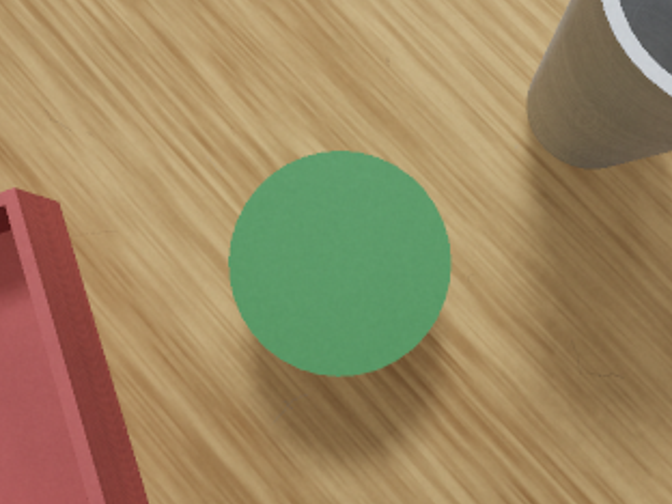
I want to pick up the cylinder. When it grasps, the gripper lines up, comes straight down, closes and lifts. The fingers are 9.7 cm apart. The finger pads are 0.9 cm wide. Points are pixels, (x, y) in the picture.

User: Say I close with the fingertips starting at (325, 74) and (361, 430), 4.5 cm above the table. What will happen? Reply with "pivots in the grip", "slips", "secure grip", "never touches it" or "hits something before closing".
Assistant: never touches it
